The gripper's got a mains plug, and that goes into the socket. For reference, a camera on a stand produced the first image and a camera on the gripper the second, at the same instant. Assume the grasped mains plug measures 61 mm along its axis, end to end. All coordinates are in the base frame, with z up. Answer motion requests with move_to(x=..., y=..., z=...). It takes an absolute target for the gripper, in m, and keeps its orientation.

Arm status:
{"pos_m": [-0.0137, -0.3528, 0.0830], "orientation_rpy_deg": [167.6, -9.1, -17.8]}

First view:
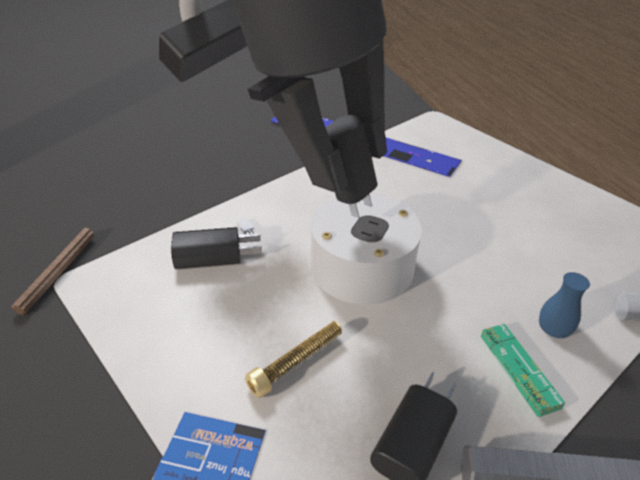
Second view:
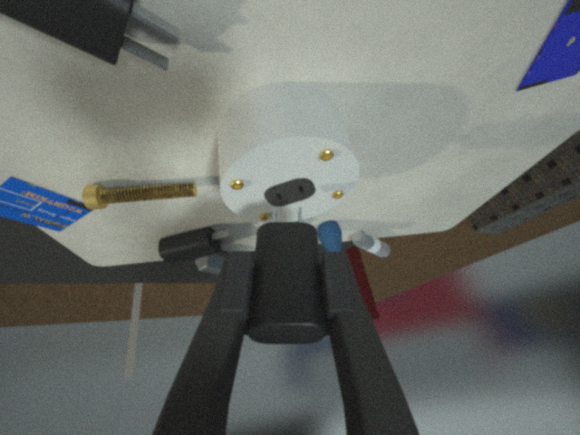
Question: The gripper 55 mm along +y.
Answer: move_to(x=-0.0137, y=-0.2978, z=0.0830)

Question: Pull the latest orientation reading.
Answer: [167.6, -9.1, -17.8]
